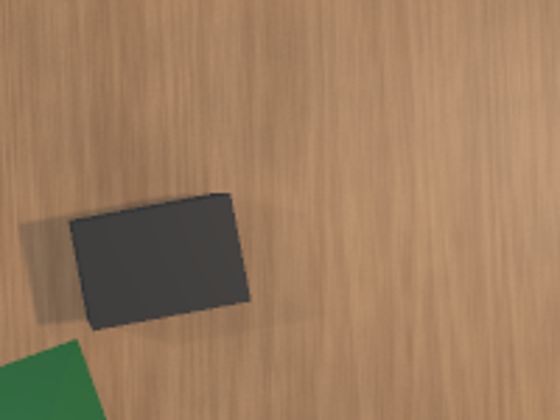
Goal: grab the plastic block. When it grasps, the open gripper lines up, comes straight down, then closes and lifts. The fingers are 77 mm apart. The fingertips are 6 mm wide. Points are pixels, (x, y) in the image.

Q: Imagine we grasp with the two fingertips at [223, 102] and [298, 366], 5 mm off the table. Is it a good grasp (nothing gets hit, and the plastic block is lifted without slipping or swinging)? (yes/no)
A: no
